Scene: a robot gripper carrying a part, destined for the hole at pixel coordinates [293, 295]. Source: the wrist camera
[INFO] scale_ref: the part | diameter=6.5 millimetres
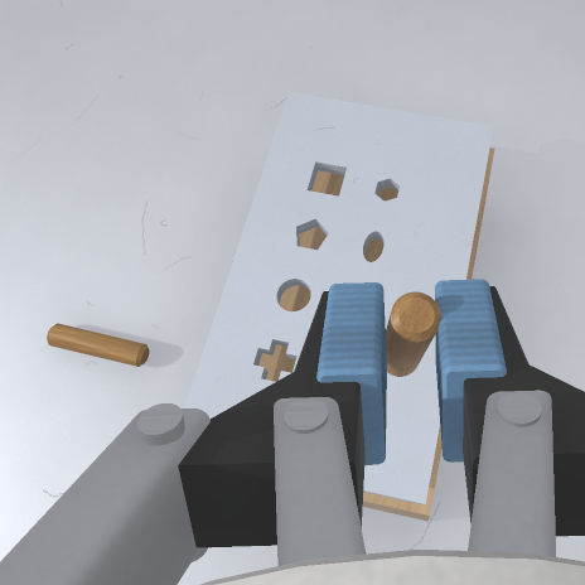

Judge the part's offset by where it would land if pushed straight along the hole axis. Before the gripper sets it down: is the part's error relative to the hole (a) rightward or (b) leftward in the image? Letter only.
a
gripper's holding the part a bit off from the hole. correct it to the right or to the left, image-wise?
to the left
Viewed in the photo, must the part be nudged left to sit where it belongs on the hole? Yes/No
Yes
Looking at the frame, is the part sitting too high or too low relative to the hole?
Too low
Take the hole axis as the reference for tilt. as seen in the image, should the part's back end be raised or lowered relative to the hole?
it should be raised.
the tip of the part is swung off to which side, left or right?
left
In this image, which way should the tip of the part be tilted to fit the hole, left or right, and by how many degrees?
Right, 6 degrees
